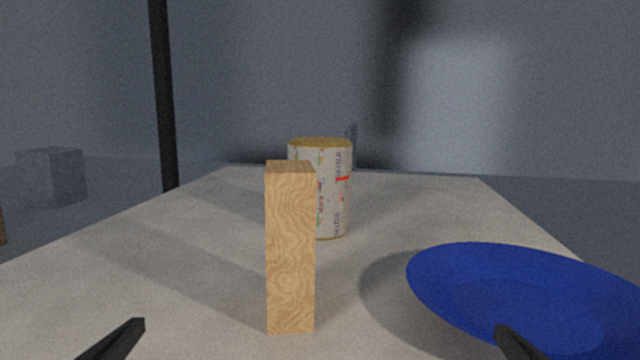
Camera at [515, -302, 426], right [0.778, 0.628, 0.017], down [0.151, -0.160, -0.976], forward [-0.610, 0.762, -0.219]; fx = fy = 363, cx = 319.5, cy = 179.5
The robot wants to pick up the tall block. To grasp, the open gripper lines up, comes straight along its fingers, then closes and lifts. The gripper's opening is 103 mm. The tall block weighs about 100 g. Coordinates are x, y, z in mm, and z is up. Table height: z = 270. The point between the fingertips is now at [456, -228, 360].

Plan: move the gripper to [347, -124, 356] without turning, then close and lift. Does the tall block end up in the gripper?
Yes

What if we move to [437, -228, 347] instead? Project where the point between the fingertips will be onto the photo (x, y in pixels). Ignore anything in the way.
[273, 338]

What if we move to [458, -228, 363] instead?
[323, 319]

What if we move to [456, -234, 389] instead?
[307, 241]

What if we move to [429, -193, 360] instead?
[320, 261]

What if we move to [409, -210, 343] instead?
[258, 298]

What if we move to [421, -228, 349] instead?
[243, 316]
